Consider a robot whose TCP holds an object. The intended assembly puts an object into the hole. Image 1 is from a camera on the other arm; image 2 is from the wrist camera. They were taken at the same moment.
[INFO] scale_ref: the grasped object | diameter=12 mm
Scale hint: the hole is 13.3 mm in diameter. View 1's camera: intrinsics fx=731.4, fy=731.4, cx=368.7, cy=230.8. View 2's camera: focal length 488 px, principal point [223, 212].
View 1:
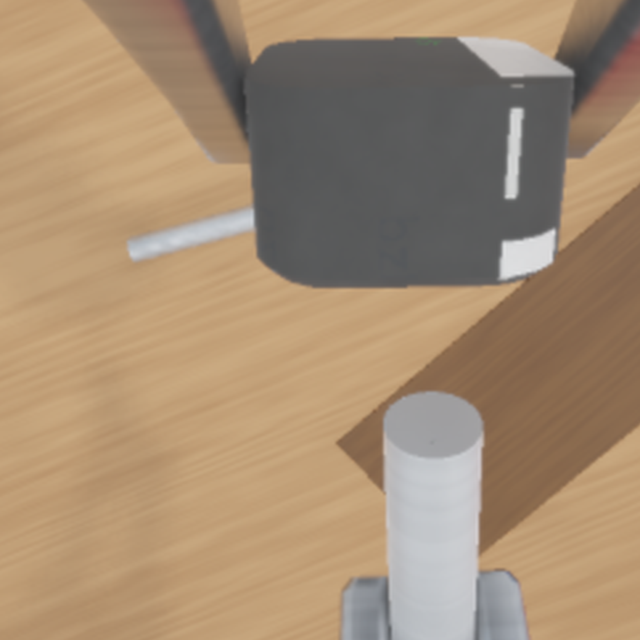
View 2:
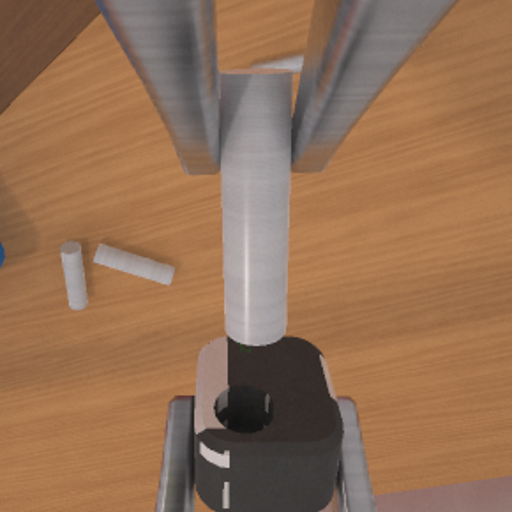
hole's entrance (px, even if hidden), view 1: [450, 252]
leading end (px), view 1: [432, 423]
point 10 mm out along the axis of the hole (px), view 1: [447, 331]
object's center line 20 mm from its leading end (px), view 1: [432, 540]
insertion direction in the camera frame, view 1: [-0.01, -0.93, -0.37]
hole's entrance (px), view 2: [244, 407]
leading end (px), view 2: [255, 327]
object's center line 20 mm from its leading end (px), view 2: [255, 233]
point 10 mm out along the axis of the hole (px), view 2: [245, 372]
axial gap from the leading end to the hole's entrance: 22.3 mm
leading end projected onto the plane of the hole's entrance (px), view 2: [251, 410]
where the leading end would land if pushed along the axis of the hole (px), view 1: [437, 254]
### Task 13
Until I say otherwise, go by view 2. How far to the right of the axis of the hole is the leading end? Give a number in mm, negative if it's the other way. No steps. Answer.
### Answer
1.6
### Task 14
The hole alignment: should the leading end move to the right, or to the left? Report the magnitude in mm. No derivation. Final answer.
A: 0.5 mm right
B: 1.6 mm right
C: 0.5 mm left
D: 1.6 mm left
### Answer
D
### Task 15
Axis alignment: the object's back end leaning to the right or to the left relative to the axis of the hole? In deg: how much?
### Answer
left, 2°
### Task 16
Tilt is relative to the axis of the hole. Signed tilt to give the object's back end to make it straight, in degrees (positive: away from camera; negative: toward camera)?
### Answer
-4°
